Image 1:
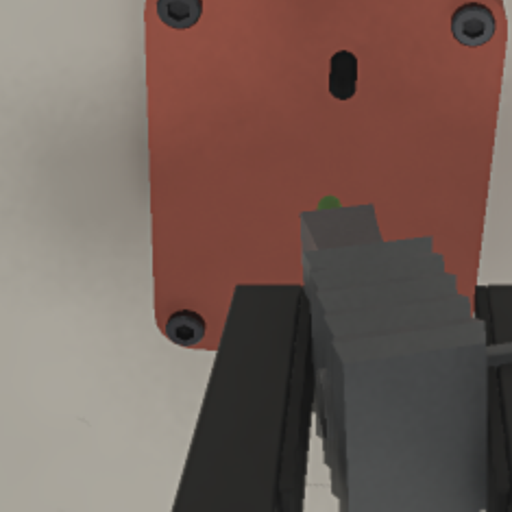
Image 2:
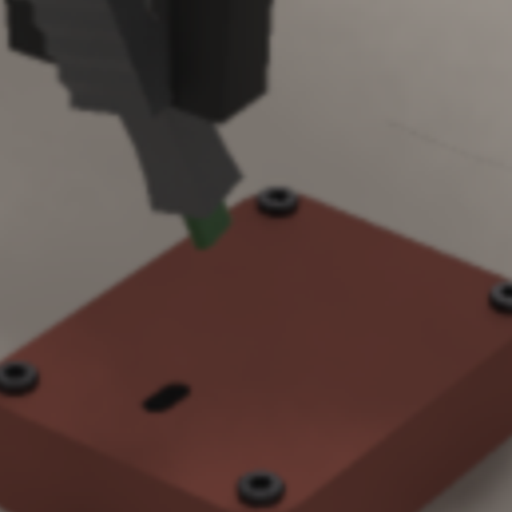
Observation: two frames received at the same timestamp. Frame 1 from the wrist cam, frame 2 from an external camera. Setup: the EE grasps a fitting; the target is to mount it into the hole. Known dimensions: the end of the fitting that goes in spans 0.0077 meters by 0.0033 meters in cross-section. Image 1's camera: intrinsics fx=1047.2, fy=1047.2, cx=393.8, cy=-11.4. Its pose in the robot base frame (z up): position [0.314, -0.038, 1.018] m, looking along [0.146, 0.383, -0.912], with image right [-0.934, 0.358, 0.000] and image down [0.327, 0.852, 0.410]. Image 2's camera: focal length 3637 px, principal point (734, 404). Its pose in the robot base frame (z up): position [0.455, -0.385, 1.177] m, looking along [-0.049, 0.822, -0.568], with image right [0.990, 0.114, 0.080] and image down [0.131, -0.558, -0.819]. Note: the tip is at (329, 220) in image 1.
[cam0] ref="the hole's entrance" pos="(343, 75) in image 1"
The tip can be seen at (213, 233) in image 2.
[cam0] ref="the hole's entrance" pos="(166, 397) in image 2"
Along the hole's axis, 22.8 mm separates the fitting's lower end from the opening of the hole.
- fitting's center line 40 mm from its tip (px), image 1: (394, 381)
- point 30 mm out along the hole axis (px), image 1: (332, 189)
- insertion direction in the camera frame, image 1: [0.00, -0.41, 0.91]
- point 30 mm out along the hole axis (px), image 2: (164, 219)
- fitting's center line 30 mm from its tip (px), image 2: (145, 61)
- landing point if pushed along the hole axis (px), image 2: (213, 367)
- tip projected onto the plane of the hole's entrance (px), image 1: (337, 131)
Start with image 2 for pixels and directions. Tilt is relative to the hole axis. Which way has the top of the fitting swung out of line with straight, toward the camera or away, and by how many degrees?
Toward the camera, 3°
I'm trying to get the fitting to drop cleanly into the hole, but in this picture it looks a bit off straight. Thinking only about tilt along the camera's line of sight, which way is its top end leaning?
Toward the camera
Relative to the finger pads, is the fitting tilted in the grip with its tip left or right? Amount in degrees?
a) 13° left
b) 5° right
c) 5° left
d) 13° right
d
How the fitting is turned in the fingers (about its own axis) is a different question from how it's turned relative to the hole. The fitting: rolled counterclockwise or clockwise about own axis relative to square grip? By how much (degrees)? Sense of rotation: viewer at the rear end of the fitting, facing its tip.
counterclockwise, 1°
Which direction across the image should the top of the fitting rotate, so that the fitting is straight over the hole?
Right
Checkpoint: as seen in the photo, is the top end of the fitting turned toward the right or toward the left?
left
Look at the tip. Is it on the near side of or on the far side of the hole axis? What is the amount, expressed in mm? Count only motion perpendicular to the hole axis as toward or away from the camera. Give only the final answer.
far side, 7.7 mm
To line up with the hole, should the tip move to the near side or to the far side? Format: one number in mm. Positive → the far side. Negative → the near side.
-7.7
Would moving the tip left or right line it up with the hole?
left
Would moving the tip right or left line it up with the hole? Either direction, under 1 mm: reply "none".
left
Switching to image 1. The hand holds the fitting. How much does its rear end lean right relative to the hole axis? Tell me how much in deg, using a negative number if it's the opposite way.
12
